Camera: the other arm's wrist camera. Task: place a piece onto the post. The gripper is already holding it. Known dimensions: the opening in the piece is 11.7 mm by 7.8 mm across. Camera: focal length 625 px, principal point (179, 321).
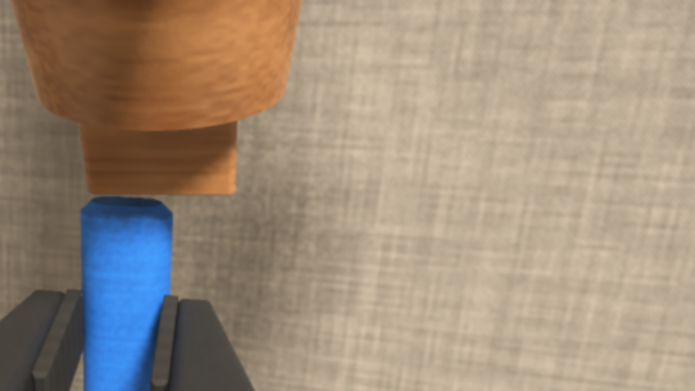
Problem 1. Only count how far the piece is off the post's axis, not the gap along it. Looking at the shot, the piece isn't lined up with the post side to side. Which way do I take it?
Left
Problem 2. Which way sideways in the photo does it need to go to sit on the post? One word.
left
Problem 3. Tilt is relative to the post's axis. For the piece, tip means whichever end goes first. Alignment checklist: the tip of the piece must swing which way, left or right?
left
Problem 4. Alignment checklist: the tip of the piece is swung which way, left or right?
right
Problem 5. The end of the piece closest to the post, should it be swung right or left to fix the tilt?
It should be swung left.
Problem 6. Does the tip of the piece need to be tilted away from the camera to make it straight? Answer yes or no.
no
